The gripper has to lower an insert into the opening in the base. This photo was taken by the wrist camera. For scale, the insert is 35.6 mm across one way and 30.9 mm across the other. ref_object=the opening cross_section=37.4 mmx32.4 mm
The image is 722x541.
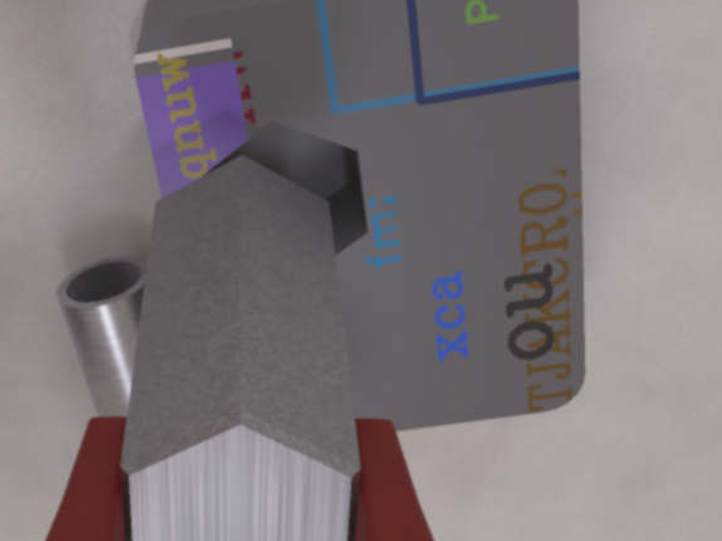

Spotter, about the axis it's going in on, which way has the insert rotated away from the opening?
Clockwise
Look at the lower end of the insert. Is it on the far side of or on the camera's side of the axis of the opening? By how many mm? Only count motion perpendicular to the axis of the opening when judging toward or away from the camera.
9.6 mm to the camera's side
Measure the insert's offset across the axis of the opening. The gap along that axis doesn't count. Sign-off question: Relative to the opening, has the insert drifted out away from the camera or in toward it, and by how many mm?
In toward the camera, 9.6 mm
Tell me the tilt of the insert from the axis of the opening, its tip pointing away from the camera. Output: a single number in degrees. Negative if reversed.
0
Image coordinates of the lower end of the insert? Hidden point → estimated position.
x=241, y=243
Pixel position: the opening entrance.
x=285, y=204
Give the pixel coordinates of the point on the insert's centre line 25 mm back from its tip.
x=241, y=313
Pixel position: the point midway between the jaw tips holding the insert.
x=240, y=444
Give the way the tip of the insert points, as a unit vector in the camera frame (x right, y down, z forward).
[0.04, -0.57, 0.82]
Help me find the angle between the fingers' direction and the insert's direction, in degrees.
0
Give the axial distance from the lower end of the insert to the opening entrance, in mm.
35.3
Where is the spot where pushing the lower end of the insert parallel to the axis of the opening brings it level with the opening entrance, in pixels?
x=242, y=163
